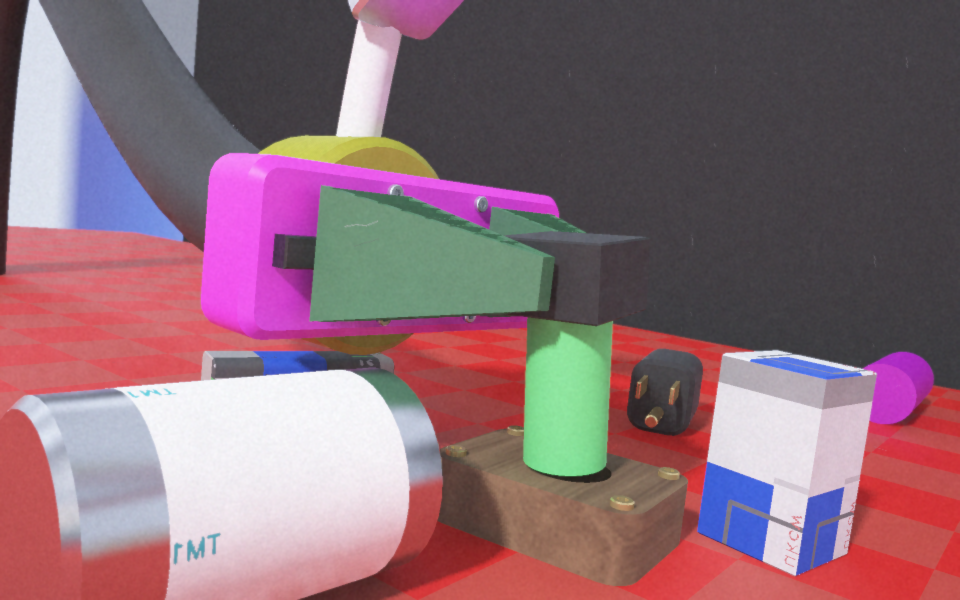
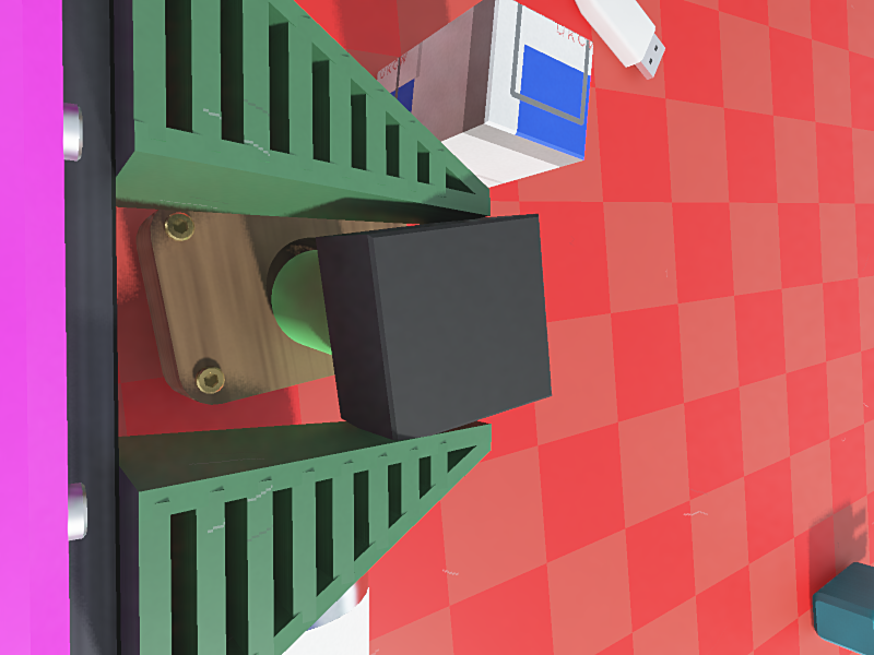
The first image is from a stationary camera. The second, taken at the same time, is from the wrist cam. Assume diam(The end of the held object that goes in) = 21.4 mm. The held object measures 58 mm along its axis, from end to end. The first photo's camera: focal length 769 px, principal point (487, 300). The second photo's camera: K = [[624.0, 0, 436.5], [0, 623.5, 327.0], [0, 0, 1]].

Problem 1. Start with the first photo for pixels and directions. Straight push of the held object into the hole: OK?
No. Tilt the held object's back end 5° right and 4° away from the camera, pivoting on its tip. Move the held object 1.6 mm right and 2.3 mm away from the camera. Then guide it straight in.
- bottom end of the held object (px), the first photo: (564, 460)
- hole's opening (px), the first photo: (569, 467)
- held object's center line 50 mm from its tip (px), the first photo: (571, 268)
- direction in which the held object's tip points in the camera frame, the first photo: [-0.02, 0.99, 0.16]
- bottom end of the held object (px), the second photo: (319, 298)
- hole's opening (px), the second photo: (314, 286)
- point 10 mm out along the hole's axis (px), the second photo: (333, 284)
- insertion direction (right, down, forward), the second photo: [-0.56, -0.01, 0.83]
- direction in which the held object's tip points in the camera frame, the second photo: [-0.53, -0.10, 0.84]
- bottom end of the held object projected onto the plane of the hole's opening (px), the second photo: (314, 299)
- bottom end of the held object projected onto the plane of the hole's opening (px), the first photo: (563, 469)

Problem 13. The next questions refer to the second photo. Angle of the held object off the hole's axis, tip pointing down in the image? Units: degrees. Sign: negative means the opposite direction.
-5

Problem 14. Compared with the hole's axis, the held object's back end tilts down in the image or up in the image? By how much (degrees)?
down, 5°
